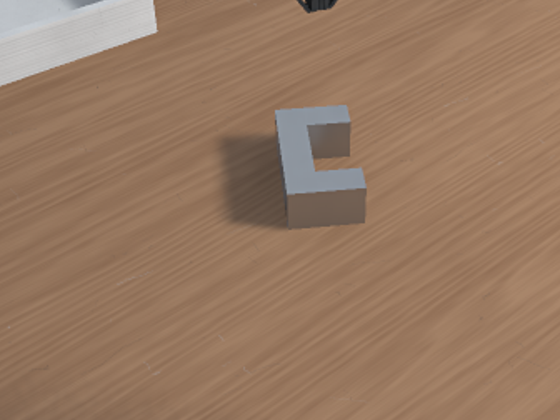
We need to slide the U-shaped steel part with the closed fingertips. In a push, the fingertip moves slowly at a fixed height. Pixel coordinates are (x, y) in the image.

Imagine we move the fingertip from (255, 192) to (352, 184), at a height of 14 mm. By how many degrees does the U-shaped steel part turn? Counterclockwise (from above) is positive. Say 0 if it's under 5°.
52
